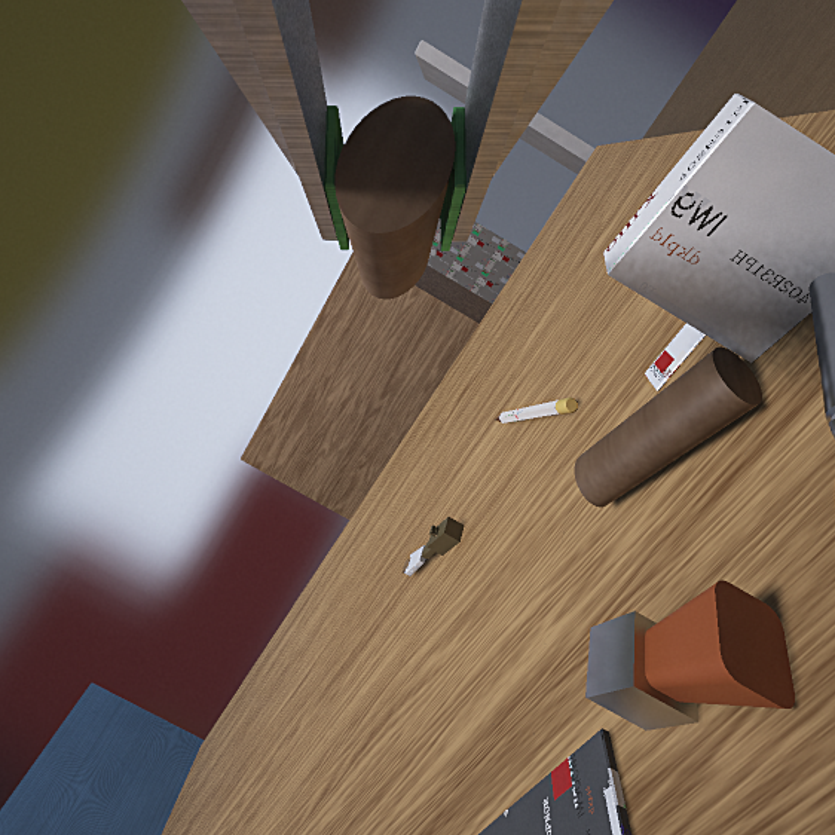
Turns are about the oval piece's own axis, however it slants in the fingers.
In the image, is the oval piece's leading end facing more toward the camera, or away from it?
Away

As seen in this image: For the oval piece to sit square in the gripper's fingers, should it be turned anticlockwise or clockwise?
Anticlockwise

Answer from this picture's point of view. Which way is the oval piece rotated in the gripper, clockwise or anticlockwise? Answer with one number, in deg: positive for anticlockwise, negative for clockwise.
-30

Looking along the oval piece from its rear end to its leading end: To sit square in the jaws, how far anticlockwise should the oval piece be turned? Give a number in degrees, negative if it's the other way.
30
